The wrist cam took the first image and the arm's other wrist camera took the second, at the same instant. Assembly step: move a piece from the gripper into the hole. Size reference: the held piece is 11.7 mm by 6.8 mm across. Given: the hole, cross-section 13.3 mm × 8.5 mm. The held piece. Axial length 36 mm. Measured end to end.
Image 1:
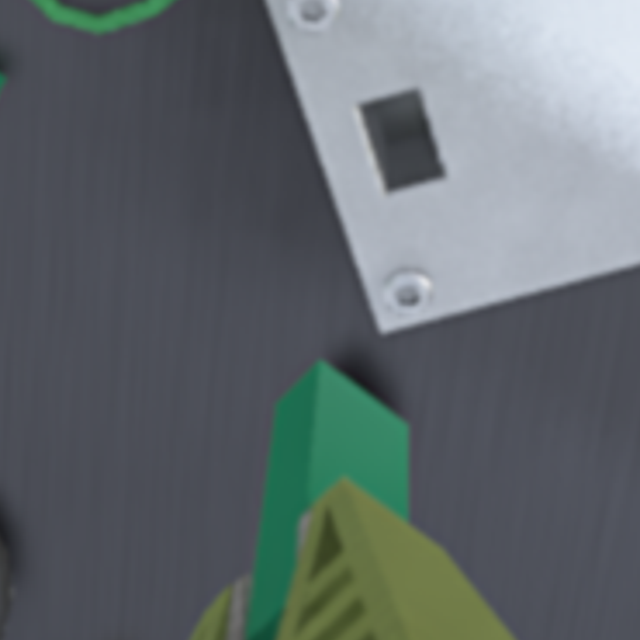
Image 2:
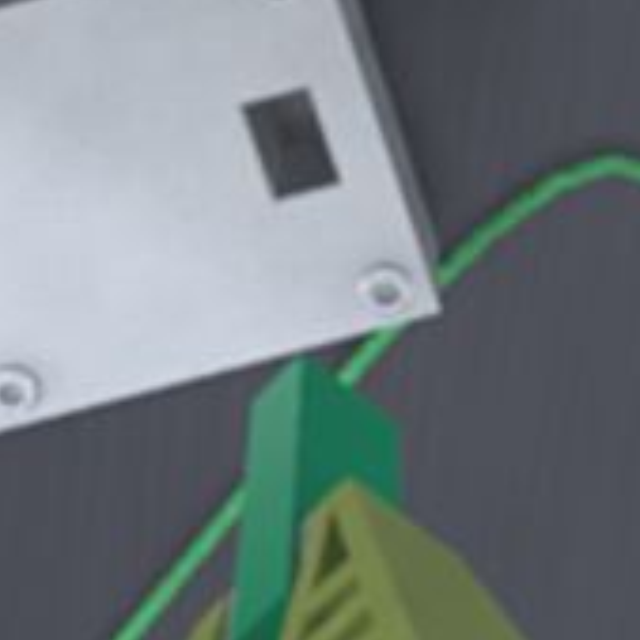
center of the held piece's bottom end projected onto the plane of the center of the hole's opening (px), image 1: (353, 157)
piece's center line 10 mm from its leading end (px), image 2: (324, 471)
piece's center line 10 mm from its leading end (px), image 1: (338, 472)
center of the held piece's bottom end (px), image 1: (342, 414)
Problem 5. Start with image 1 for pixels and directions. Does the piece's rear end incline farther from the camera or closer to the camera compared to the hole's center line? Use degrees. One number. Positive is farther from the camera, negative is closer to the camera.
1
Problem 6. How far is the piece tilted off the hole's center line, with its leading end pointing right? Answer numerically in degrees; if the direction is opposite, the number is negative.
1
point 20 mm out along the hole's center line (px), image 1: (403, 208)
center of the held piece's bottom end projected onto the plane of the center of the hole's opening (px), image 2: (343, 131)
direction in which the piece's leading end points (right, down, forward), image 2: [-0.08, -0.39, 0.92]
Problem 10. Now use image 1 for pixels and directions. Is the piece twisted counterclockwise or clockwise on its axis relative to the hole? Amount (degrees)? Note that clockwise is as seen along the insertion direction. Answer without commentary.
counterclockwise, 32°
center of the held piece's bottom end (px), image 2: (326, 412)
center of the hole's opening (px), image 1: (402, 143)
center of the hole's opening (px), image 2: (291, 146)
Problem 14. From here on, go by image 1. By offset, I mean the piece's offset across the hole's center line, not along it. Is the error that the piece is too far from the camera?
Yes
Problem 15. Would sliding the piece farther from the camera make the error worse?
Yes
